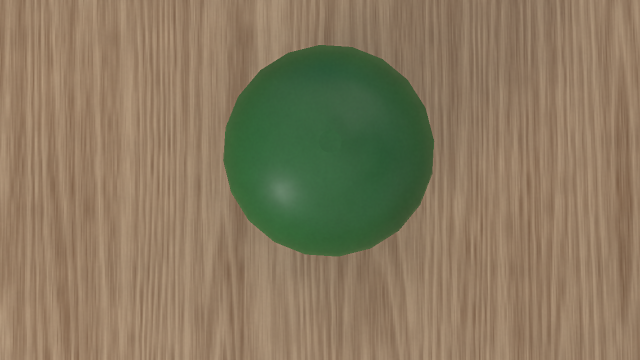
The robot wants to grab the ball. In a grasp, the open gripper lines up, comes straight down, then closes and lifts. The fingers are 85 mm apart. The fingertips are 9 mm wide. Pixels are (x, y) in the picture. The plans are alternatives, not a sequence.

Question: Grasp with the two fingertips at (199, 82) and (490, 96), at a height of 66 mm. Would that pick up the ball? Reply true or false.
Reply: false

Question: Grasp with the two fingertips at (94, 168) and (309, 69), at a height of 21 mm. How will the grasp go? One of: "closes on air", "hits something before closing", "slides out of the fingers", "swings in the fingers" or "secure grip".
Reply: hits something before closing

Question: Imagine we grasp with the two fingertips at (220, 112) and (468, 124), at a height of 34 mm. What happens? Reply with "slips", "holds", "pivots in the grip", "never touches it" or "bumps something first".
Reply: holds

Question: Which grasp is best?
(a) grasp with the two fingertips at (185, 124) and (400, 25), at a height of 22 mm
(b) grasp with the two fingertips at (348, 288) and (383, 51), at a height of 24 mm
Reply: (b)
